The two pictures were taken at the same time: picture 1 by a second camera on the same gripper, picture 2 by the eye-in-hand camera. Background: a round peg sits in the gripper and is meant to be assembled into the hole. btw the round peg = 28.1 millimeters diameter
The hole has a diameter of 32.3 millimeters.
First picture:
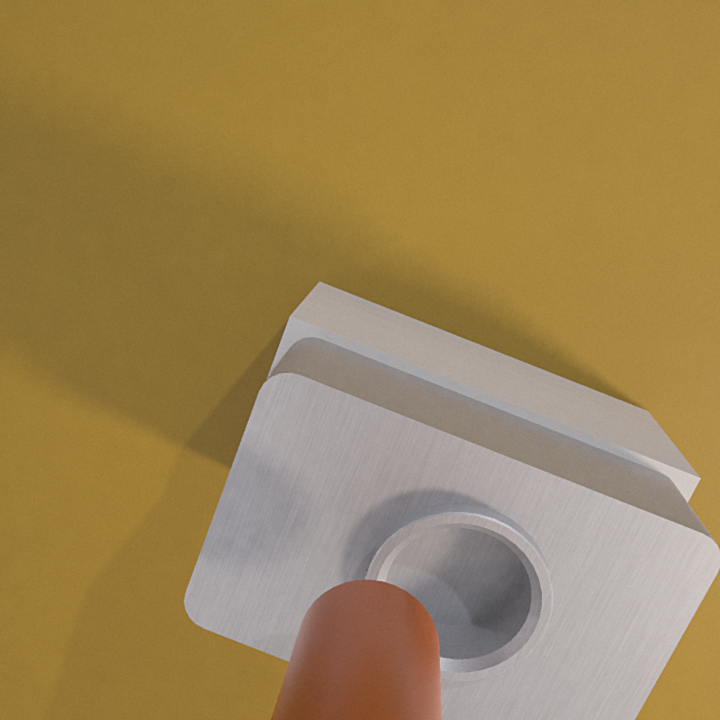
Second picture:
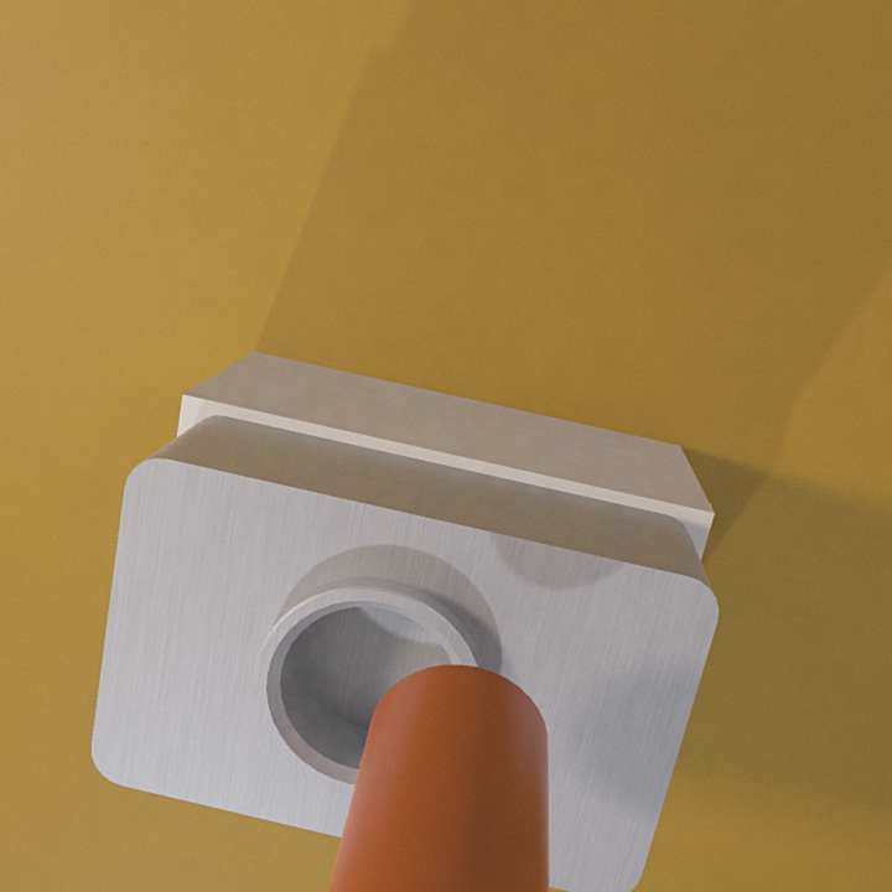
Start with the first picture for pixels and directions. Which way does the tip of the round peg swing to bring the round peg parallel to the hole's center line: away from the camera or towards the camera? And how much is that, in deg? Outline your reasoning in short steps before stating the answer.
If it were straight, the round peg would be seen about 33° from end-on
It's seen about 27° from end-on
Its rear end leans 33 - 27 = 6° towards the camera, so its tip points away from the camera
Answer: 6 degrees towards

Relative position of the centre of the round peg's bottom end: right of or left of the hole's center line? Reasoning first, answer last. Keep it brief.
Tip at (368, 642), hole at (457, 599)
Gap along the axis ≈ 17.4 mm
Pushed straight in, it lands at (375, 597)
Its miss has a component of 82.6 px left
Scale that way ≈ 4.59 px/mm
Offset = 82.6 / 4.59 = 18.0 mm
Answer: Left

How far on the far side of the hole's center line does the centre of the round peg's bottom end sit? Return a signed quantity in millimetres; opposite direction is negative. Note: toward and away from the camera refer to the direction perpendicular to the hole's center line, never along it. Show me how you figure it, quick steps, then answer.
The first picture: tip at (368, 642), hole at (457, 599)
The second picture: tip at (459, 734), hole at (366, 695)
Let g be the gap along the axis, d the offset away from the first picture's camera, and s the offset to the right in the first picture
s ≈ -18.0 mm
In the first picture it looks 8.0 mm out along the axis: 0.5 g + 0.86 d + 0.08 s = 8.0
In the second picture it looks 1.0 mm out along the axis: 0.49 g - 0.78 d + 0.38 s = 1.0
Solving: g = 17.4 mm, d = 0.9 mm
Answer: 0.9
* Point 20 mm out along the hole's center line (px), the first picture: (459, 653)
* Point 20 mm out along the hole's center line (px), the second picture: (346, 756)
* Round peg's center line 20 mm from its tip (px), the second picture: (448, 821)
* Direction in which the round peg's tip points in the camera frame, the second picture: [0.09, -0.35, 0.93]
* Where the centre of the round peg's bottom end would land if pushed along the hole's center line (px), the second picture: (467, 683)
